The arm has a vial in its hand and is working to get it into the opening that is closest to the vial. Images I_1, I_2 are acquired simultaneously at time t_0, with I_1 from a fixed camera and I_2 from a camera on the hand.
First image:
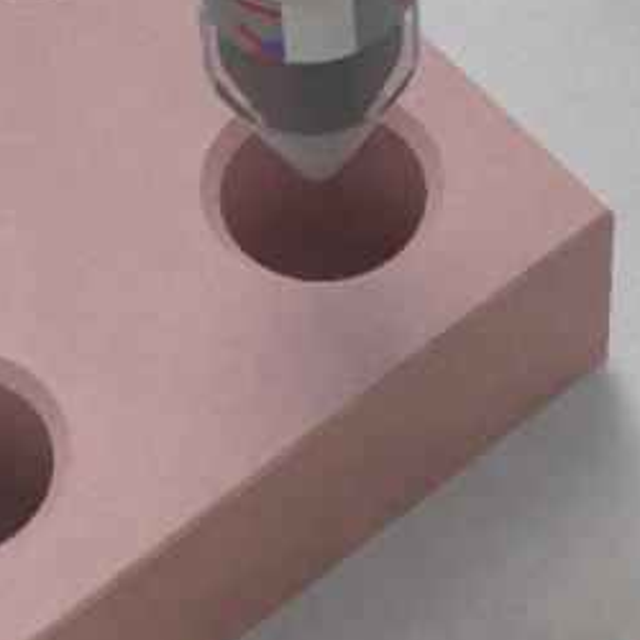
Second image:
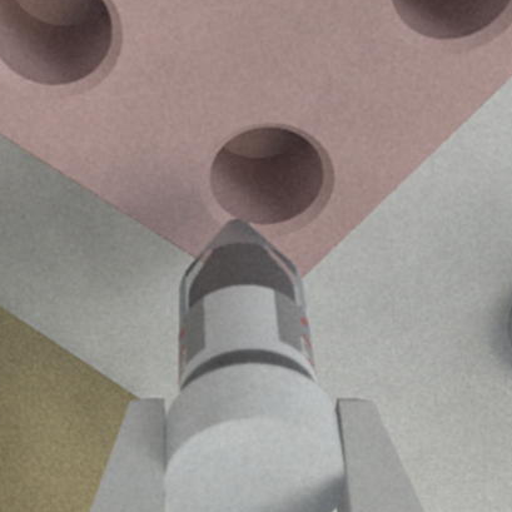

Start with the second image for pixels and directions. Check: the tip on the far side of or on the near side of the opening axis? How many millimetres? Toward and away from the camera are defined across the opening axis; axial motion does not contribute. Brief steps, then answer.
The second image: tip at (236, 230), opening at (267, 182)
The first image: tip at (318, 157), opening at (322, 184)
Let g be the gap along the axis, d the offset away from the second image's camera, and s the offset to the right in the second image
s ≈ -4.5 mm
In the second image it looks 5.6 mm out along the axis: 0.53 g + 0.85 d + 0.02 s = 5.6
In the first image it looks 1.9 mm out along the axis: 0.56 g - 0.13 d + 0.82 s = 1.9
Solving: g = 10.1 mm, d = 0.4 mm
Final answer: 0.4 mm to the far side
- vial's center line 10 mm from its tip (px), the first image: (312, 73)
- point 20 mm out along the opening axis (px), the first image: (311, 19)
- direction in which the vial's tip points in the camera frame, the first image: [0.00, 0.48, 0.87]
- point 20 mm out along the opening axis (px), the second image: (276, 270)
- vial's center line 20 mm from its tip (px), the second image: (243, 330)
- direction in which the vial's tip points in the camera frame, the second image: [0.00, -0.60, 0.80]
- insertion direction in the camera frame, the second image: [0.00, -0.60, 0.80]
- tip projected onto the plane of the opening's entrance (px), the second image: (233, 189)
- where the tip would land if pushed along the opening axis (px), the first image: (323, 235)

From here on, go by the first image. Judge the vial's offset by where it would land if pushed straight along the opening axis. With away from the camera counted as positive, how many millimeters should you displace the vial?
4.5 mm
